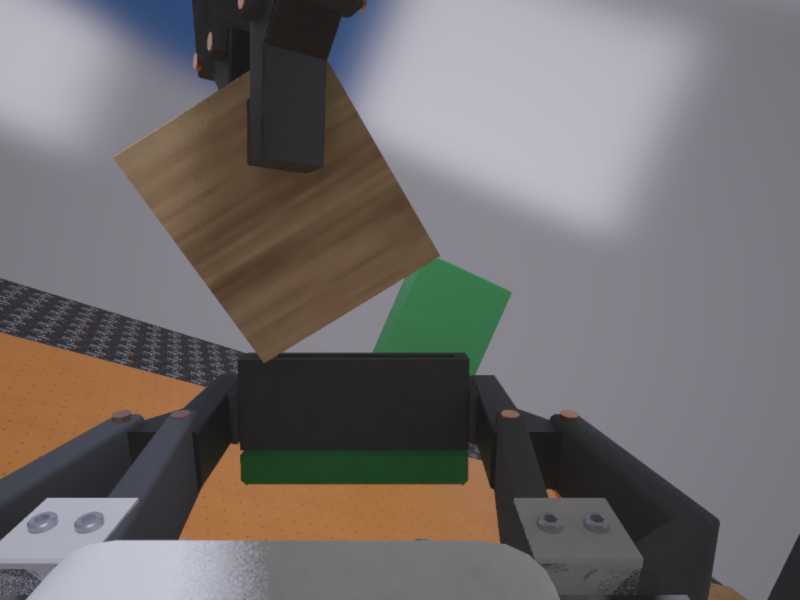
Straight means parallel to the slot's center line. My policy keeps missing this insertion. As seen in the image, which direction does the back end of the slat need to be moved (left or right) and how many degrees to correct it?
Right, 31.5 degrees

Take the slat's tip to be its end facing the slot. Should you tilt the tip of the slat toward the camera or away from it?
toward

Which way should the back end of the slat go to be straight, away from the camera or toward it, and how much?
Away from the camera, 10.6 degrees.

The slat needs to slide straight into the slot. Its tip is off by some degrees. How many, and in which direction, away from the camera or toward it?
10.6 degrees, away from the camera.

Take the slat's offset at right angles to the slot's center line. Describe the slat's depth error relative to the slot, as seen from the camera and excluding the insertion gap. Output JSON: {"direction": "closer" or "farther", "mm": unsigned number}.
{"direction": "closer", "mm": 9.7}

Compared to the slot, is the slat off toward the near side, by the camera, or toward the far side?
Toward the near side, 9.7 mm.

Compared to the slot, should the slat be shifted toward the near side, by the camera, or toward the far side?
Toward the far side, 9.7 mm.

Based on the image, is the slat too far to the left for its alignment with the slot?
Yes

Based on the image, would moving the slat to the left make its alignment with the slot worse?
Yes

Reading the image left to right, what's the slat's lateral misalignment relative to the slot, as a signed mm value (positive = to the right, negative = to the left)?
-0.9 mm
